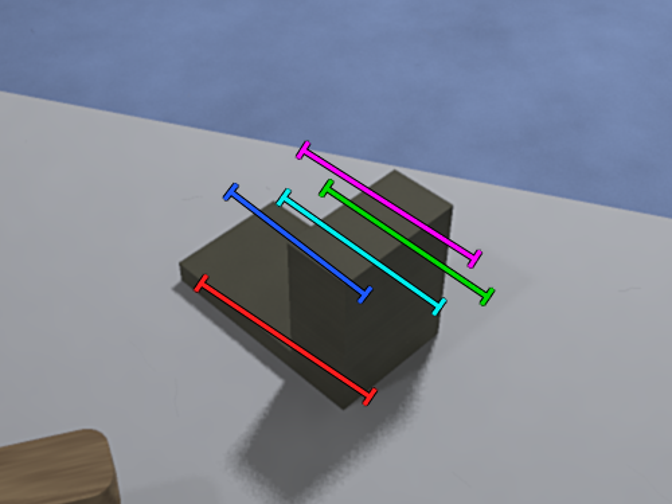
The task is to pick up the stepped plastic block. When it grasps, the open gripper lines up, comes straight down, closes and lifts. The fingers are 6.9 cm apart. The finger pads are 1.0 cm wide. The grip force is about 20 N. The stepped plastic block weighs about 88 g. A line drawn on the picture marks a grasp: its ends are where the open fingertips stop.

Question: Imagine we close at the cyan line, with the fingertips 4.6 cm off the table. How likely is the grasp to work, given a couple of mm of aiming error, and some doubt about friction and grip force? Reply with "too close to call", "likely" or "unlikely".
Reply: likely
